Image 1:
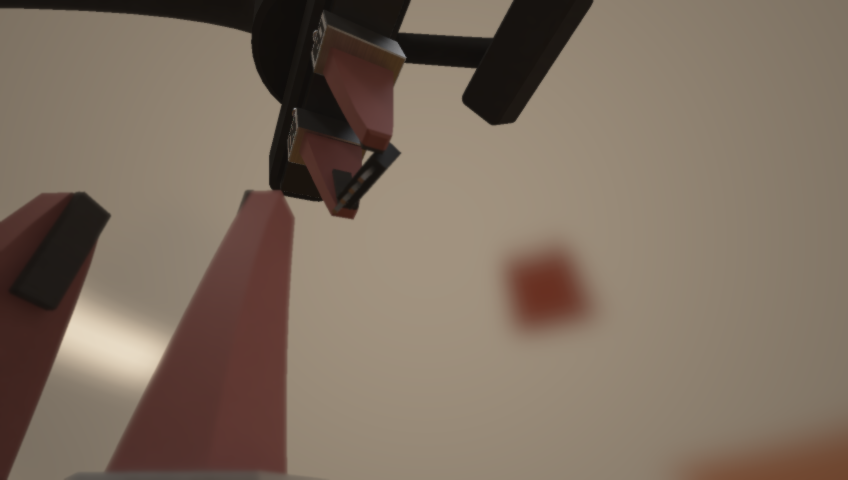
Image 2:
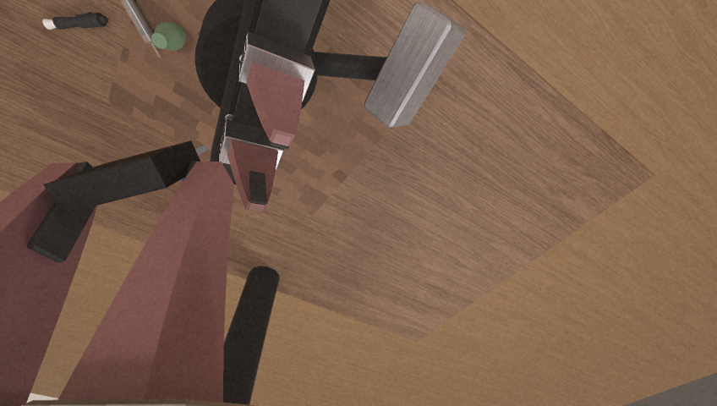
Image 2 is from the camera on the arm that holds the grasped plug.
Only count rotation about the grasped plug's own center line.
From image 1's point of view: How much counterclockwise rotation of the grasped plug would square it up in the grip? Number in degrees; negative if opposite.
14

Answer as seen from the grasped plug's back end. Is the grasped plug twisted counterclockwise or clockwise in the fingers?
counterclockwise

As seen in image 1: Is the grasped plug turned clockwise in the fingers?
yes

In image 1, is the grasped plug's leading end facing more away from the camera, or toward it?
toward

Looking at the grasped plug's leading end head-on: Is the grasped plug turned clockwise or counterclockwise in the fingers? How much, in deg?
14° clockwise
